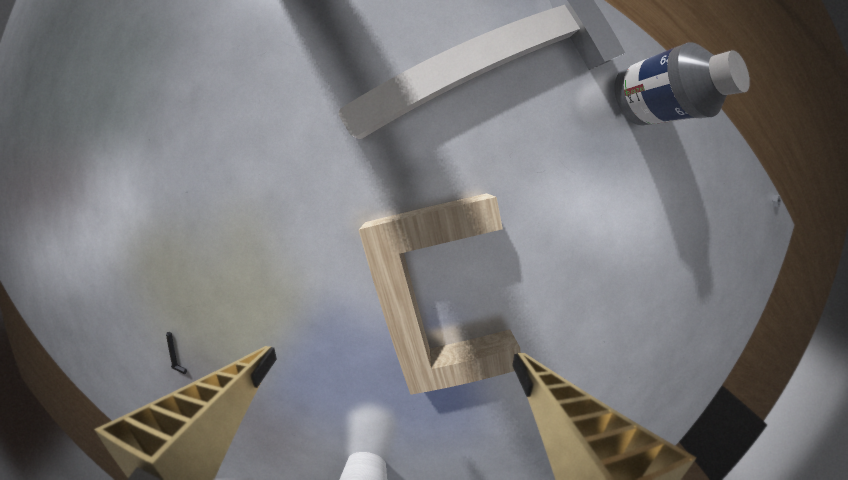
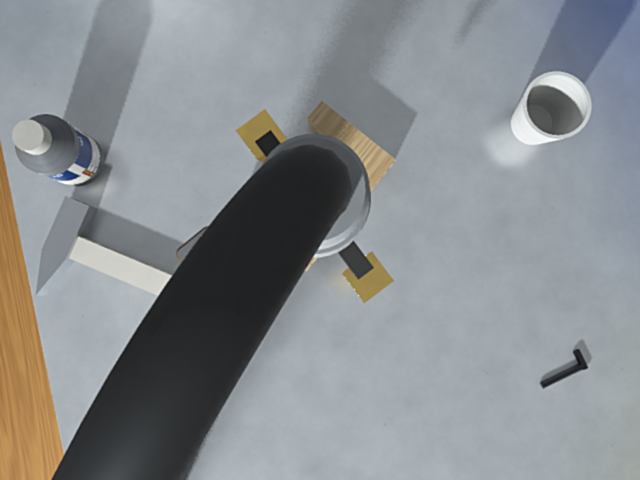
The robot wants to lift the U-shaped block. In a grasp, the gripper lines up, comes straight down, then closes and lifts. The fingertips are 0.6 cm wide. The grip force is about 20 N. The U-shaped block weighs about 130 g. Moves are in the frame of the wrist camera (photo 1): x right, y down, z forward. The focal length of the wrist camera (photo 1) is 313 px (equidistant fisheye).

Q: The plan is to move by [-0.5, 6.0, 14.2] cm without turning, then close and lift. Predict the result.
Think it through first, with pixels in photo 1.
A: Open fingertips: [346, 361] and [460, 364]
Their height above the table: 0.8 cm
Way in: a finger hits the U-shaped block at [465, 377].
Answer: A finger hits the U-shaped block on the way in.

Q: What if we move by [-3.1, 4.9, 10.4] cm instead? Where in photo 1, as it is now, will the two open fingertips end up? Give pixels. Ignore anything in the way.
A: [304, 362] and [432, 369]

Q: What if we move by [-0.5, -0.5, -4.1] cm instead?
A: [210, 376] and [534, 394]

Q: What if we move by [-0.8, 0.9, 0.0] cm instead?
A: [262, 369] and [492, 379]

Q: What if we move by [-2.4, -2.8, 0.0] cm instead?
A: [226, 286] and [459, 296]

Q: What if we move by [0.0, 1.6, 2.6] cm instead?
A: [300, 364] and [497, 369]

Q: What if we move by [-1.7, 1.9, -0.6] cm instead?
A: [243, 390] and [473, 407]

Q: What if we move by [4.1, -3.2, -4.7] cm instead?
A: [330, 310] and [674, 298]

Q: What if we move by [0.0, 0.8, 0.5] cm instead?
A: [282, 364] and [508, 371]
